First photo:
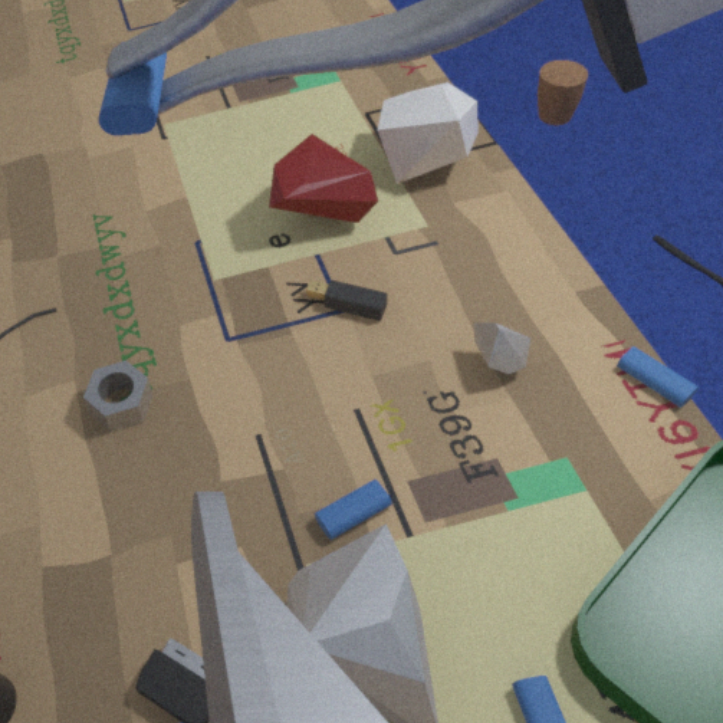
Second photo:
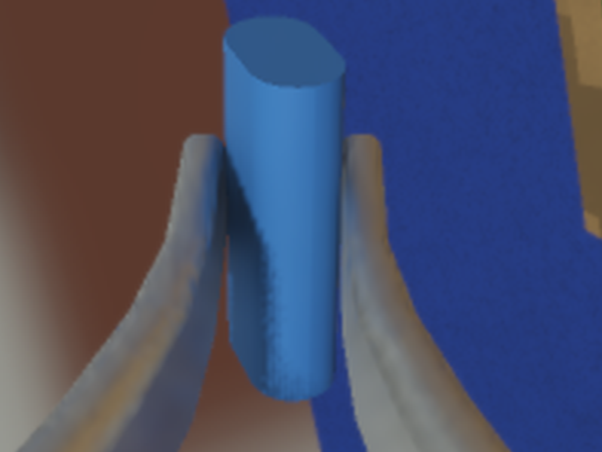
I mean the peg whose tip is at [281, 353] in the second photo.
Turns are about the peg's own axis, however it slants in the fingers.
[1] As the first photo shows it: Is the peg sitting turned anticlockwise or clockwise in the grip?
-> Clockwise
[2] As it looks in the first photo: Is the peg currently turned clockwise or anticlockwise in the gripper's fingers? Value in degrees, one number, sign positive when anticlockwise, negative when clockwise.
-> -23
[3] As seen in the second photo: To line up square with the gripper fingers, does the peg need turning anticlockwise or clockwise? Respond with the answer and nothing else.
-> Clockwise
